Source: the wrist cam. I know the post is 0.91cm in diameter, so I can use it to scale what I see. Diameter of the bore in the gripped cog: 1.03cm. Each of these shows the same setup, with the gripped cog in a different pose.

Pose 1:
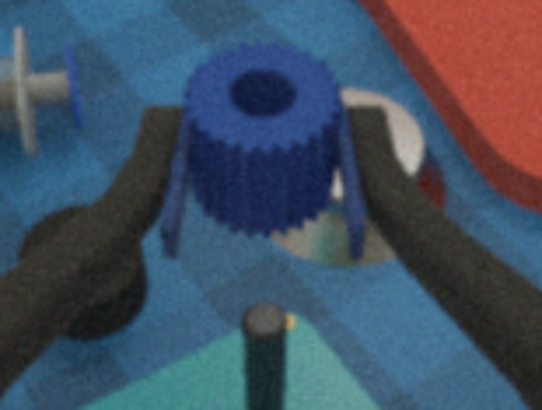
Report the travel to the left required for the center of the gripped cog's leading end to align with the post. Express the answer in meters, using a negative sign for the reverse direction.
0.0000

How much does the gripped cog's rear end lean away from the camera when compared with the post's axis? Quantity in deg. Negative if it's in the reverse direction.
0

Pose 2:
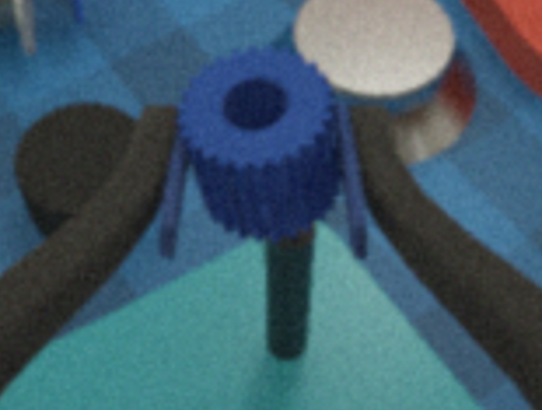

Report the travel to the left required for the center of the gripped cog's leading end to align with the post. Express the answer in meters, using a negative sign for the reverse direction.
-0.0033

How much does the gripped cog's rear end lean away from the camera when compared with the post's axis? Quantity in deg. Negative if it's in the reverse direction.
0

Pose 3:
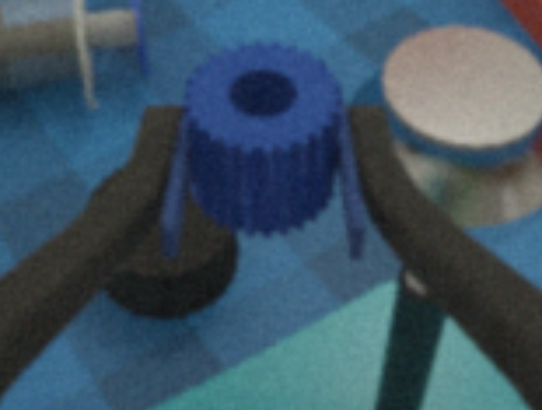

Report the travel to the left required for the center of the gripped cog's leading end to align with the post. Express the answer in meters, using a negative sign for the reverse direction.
-0.0276

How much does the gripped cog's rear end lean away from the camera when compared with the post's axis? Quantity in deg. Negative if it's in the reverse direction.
0

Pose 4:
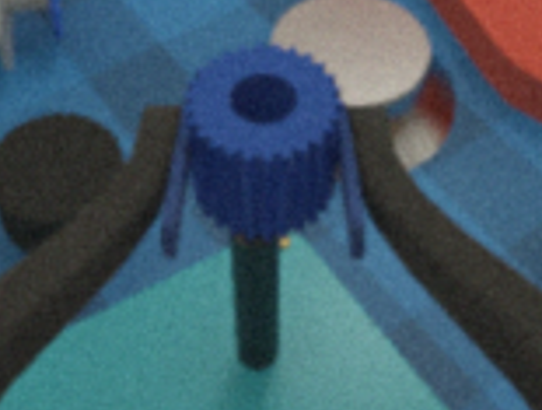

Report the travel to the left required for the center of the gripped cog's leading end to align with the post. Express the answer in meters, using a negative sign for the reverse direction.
0.0017

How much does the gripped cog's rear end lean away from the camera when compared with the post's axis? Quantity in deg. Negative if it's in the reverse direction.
0

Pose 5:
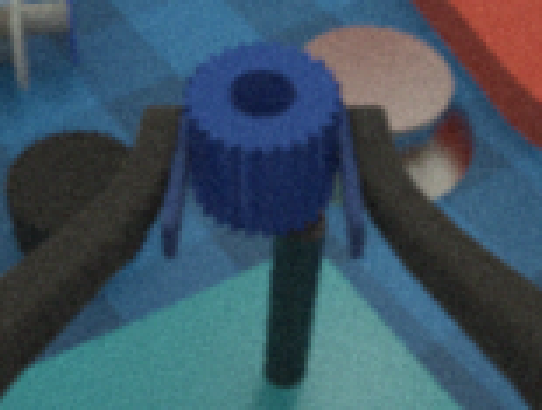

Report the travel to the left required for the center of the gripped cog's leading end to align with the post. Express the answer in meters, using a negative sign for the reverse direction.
-0.0067

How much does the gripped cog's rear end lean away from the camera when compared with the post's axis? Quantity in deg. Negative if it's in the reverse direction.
-3

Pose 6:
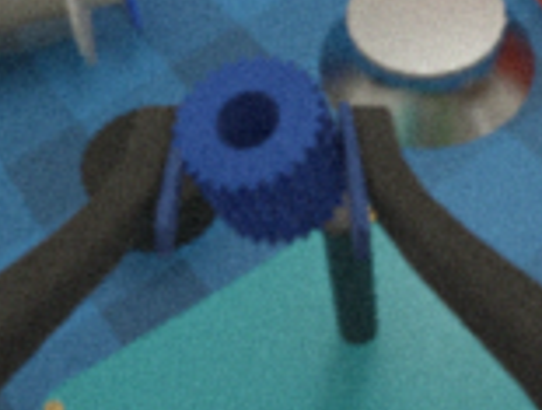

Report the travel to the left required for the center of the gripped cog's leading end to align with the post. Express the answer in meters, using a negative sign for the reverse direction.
-0.0095

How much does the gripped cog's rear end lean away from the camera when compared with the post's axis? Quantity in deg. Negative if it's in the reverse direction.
-5

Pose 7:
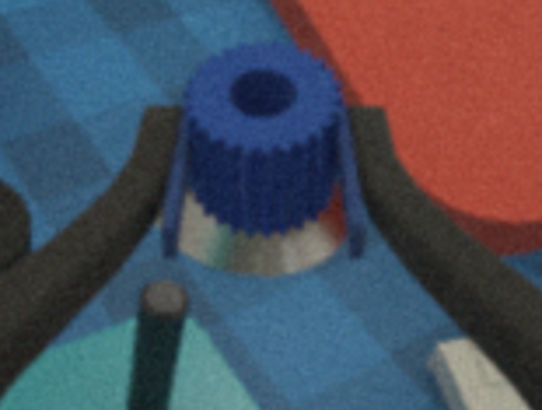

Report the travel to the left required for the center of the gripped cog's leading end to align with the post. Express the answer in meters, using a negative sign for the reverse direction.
0.0126

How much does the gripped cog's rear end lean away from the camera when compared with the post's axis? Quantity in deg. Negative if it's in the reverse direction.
-5

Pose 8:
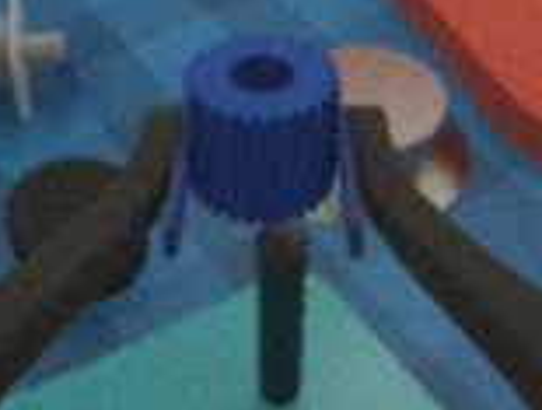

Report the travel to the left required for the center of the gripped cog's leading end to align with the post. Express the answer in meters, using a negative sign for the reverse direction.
-0.0034

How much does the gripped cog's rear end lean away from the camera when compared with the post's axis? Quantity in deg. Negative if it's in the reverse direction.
5
